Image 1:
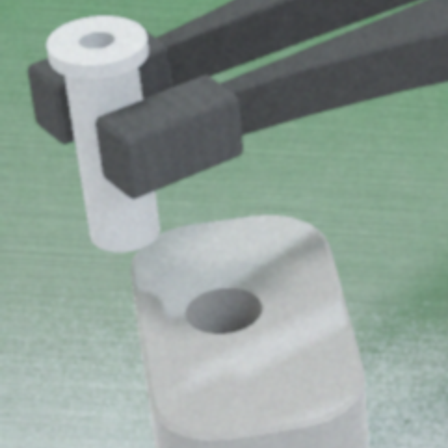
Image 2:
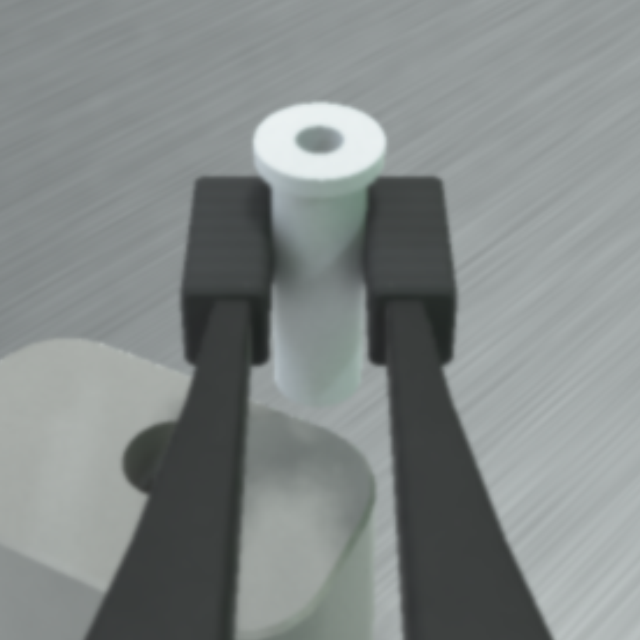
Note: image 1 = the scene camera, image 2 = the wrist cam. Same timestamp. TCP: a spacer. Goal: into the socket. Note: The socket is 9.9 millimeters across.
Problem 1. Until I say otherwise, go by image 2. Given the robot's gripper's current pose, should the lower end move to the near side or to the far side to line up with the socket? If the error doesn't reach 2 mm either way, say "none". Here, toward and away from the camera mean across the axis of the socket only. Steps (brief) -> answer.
Image 2: lower end at (317, 374), socket at (171, 458)
Image 1: lower end at (125, 232), socket at (224, 310)
Let g be the gap along the axis, d the offset away from image 2's camera, and s the offset to the right in image 2
s ≈ 15.1 mm
In image 2 it looks 6.1 mm out along the axis: 0.67 g + 0.74 d - 0.06 s = 6.1
In image 1 it looks 11.6 mm out along the axis: 0.79 g - 0.35 d + 0.5 s = 11.6
Solving: g = 6.7 mm, d = 3.4 mm
So: Near side
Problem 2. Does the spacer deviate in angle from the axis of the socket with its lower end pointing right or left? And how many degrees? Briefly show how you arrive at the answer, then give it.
Lower end at (317, 374)
20 mm back along its center line: (319, 218)
If it were straight, that would be at (315, 218)
The difference has a component of 3.3 px right
At about 10.75 px/mm, that's 3.3 / 10.75 = 0.3 mm
Its tail end leans asin(0.3 / 20) = 1° that way, so its lower end points left
So: 1 degree left
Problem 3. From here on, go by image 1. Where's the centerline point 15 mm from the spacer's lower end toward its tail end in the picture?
(111, 135)
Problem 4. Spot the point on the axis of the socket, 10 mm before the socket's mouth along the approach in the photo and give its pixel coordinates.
(217, 248)
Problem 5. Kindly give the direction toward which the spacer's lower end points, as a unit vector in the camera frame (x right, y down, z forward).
[-0.04, 0.82, 0.58]
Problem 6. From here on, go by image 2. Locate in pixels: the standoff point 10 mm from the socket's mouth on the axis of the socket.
(164, 385)
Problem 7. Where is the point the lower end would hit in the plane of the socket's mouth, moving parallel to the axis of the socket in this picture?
(318, 421)
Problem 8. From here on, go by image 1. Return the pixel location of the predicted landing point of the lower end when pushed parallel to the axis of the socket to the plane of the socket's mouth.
(131, 272)
